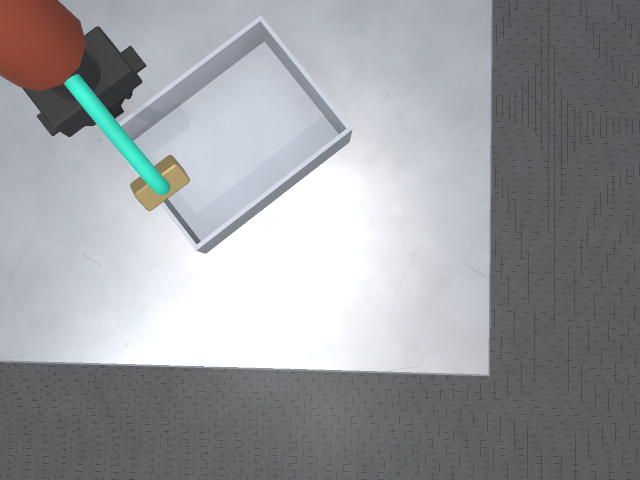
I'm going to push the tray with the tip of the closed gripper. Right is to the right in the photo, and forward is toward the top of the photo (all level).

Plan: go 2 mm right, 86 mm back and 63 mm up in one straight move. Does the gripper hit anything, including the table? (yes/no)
yes
